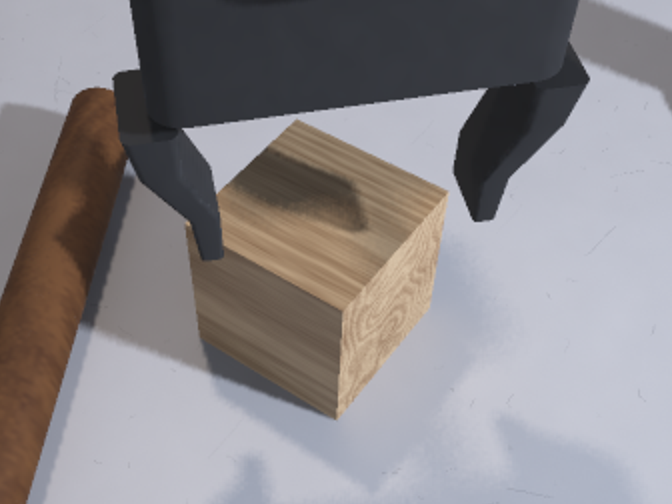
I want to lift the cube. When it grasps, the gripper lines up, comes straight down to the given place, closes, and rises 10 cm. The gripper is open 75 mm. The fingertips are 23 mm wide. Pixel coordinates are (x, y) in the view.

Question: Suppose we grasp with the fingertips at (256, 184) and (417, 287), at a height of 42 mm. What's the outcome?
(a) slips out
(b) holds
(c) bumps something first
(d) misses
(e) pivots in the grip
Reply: b
